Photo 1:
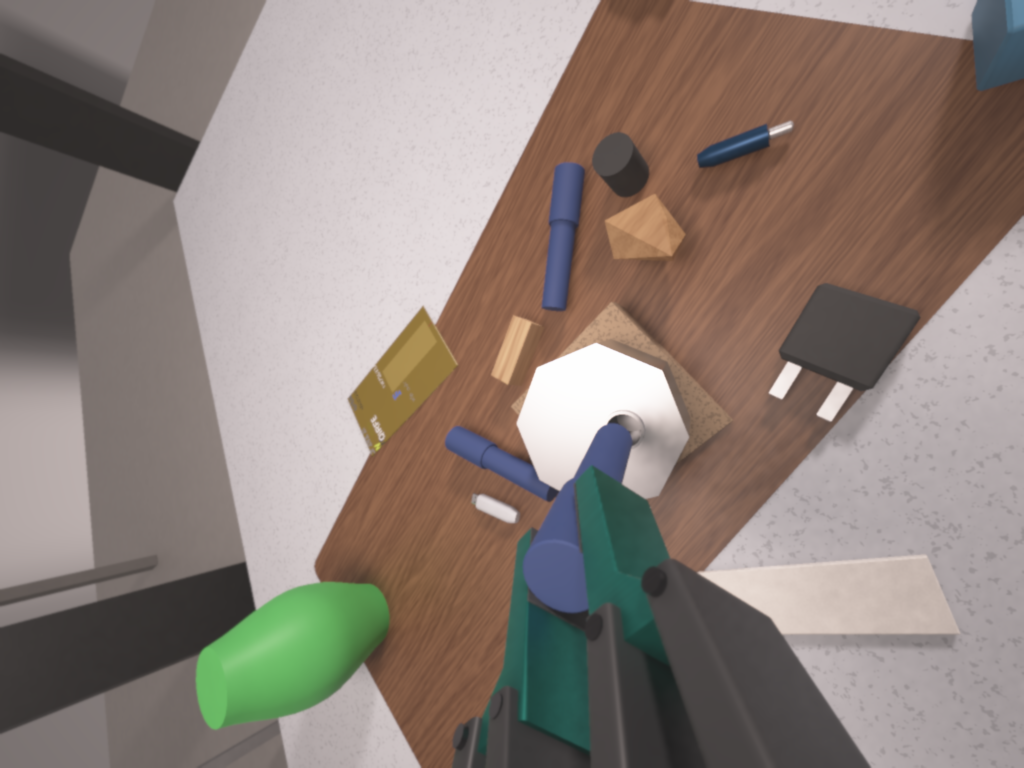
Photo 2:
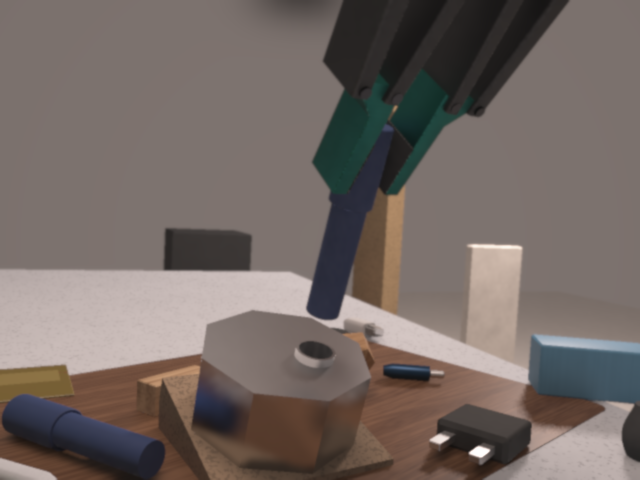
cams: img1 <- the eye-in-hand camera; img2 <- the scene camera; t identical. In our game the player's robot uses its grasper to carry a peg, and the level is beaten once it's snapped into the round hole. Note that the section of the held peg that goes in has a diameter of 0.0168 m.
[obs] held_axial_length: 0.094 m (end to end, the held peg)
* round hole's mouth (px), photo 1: (623, 431)
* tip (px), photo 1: (613, 441)
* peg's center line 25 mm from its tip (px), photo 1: (604, 463)
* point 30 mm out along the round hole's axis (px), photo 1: (611, 449)
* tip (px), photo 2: (322, 311)
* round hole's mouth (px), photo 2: (315, 349)
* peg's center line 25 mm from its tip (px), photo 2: (334, 266)
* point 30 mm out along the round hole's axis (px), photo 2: (327, 295)
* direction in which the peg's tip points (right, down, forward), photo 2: [-0.22, 0.90, 0.38]
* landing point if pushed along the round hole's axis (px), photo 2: (314, 348)
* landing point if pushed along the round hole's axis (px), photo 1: (620, 429)

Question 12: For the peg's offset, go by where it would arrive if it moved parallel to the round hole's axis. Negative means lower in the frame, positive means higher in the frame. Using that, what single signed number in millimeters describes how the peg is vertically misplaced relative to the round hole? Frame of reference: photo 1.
+0.8 mm

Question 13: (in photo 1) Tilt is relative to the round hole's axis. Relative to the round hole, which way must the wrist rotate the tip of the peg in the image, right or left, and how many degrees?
Right, 3 degrees

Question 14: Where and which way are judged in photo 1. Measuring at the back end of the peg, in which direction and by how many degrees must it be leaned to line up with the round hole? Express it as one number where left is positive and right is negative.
+3°

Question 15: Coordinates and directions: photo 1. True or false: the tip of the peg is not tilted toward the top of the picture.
False

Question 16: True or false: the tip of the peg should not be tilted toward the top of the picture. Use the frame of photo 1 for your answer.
True
